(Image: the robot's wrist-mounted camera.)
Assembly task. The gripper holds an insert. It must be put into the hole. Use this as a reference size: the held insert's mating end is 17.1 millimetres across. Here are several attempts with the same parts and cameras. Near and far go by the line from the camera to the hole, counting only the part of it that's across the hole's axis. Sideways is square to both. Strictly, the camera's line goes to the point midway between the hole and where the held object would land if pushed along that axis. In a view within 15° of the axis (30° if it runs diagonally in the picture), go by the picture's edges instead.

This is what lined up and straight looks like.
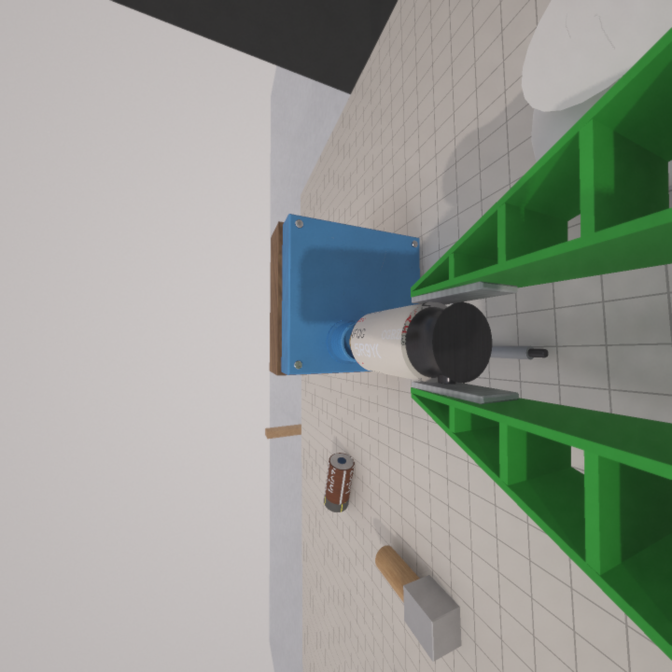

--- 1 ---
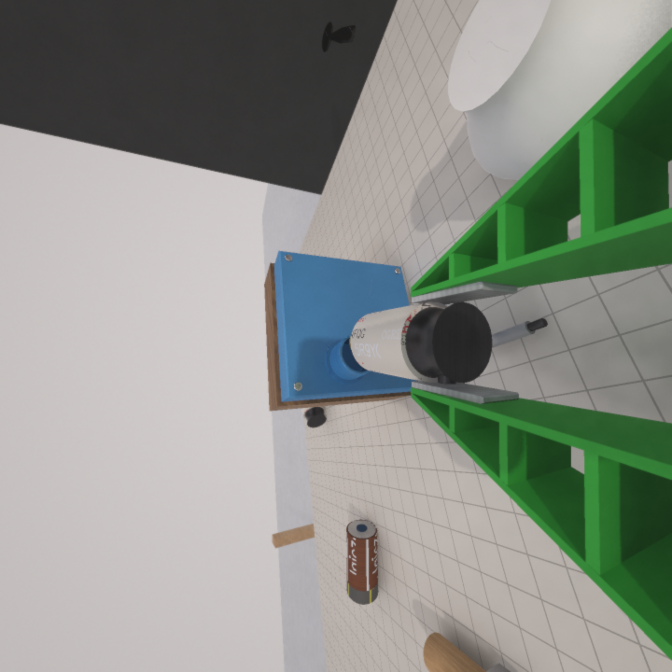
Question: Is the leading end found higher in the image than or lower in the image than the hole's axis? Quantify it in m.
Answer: higher, 0.0038 m
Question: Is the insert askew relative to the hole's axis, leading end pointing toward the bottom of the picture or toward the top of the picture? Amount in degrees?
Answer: up, 16 deg
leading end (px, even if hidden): [363, 341]
